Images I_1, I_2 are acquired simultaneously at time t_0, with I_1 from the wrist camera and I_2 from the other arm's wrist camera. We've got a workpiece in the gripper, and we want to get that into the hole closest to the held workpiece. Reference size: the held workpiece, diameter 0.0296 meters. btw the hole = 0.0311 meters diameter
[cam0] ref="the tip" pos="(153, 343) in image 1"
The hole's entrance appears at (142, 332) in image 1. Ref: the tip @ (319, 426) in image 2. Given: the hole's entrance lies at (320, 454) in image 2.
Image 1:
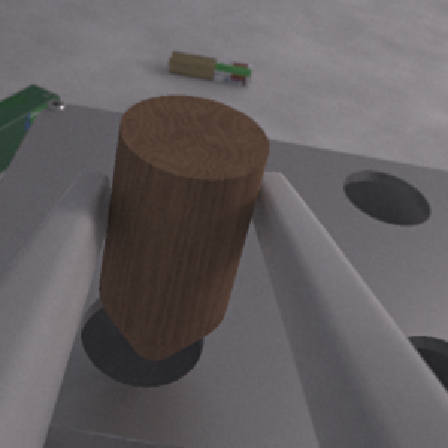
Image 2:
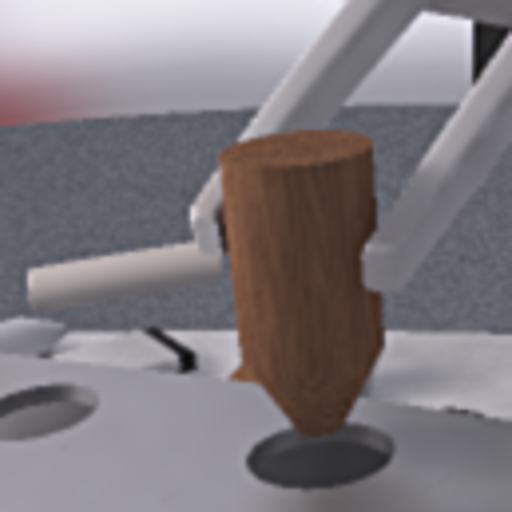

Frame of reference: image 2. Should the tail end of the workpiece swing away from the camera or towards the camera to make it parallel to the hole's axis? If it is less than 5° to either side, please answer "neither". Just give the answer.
neither
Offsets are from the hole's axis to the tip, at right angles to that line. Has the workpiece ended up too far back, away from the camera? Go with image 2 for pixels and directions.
Yes
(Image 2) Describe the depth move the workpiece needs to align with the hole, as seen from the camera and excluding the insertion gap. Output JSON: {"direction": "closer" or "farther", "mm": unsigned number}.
{"direction": "closer", "mm": 6.3}
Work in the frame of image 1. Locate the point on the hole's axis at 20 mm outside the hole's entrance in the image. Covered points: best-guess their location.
(153, 274)
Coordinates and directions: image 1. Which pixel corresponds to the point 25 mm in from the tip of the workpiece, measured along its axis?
(168, 267)
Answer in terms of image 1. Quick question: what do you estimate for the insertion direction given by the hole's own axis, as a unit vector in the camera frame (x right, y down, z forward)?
[-0.16, 0.86, 0.48]
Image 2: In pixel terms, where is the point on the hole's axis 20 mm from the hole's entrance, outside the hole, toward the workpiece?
(312, 366)
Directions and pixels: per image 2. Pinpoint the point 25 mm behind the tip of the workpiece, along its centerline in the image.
(309, 316)
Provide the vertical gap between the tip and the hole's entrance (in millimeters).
3.5
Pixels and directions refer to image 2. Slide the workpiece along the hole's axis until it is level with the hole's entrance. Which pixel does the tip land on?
(321, 440)
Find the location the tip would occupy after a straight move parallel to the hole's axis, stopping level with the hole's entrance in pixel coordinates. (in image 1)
(151, 352)
